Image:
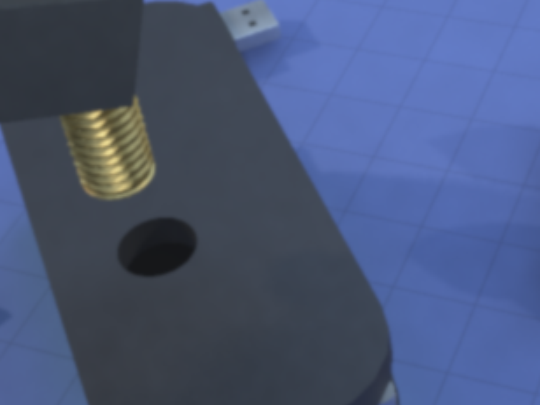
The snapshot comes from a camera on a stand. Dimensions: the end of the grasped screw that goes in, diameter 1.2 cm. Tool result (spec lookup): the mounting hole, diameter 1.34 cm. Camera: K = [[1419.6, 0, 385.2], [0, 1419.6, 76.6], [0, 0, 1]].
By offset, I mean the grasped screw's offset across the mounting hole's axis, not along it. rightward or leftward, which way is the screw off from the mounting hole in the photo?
leftward
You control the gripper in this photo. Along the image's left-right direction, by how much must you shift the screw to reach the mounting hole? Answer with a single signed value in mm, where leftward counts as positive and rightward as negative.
-2.6 mm
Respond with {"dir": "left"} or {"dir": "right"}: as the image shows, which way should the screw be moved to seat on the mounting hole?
{"dir": "right"}
